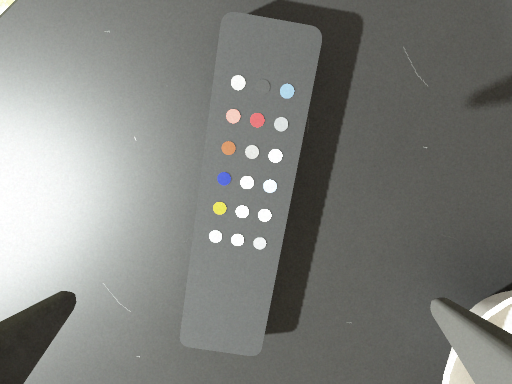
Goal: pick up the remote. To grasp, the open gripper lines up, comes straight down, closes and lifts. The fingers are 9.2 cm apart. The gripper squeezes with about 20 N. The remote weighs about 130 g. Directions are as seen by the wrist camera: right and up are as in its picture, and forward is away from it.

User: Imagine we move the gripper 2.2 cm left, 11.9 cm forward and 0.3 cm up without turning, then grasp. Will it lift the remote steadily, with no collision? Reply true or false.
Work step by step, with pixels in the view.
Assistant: Open fingertips: (138, 234) and (295, 237)
Their height above the table: 0.3 cm
Way in: clear.
The fingers overlap it by 1.7 cm from their tips.
Width at the pads: 5.0 cm
Once gripped, the pads press on it about 15° from head-on.
Weight: about 130 g
Center of mass: (244, 199), 2.5 cm horizontally from the middle of where it's gripped
The pads can hold that.
Answer: true

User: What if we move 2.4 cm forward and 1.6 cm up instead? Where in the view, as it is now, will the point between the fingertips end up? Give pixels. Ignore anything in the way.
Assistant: (253, 229)

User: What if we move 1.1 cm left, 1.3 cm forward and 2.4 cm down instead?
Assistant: (217, 369)
